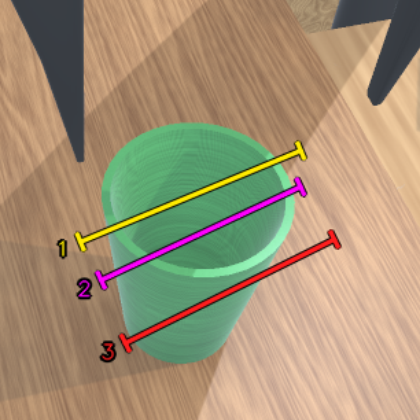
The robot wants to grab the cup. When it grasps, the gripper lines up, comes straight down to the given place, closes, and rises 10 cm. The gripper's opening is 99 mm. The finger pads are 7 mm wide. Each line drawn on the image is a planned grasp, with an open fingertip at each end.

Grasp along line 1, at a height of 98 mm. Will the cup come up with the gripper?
No
